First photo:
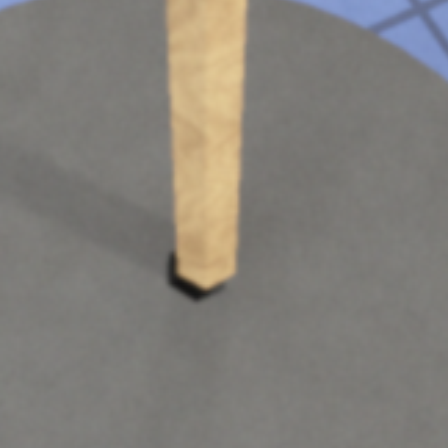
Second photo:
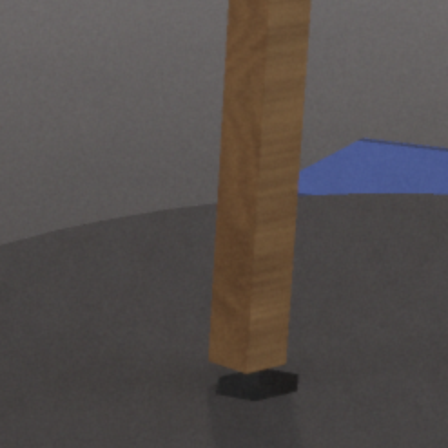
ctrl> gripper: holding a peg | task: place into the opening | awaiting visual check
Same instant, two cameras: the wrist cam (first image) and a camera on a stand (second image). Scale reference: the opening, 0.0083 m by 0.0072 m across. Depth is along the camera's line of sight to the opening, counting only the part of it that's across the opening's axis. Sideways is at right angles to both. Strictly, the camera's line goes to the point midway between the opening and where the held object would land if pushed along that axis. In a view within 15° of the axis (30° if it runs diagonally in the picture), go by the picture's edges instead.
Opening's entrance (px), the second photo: (257, 384)

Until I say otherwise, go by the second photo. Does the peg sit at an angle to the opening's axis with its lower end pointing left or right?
Left

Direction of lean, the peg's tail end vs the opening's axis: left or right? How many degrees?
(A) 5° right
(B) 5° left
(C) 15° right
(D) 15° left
A
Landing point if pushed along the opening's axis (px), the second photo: (248, 382)
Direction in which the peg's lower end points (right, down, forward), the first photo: [0.00, 0.37, 0.93]
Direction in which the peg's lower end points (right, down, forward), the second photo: [-0.12, 0.93, 0.35]
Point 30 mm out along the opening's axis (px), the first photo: (242, 162)
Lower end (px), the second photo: (247, 351)
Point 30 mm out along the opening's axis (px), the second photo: (248, 63)
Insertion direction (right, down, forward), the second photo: [-0.02, 0.97, 0.23]
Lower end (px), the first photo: (206, 258)
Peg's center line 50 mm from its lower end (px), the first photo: (206, 44)
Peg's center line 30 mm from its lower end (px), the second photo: (267, 45)
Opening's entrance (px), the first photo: (196, 271)

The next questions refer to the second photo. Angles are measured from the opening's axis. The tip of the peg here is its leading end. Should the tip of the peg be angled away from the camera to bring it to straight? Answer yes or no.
no

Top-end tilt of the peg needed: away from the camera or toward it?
The top end needs tilting 8° away from the camera.
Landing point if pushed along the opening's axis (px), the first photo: (202, 268)

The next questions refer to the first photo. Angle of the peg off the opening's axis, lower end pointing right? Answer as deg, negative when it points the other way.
9

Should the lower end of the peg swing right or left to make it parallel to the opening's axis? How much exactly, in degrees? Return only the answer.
Left, 9°
